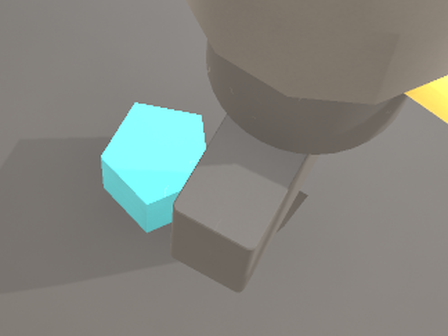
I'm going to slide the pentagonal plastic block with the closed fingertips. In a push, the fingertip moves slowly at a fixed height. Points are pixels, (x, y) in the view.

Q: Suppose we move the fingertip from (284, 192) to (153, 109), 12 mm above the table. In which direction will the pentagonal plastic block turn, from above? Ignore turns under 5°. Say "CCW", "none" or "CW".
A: CCW
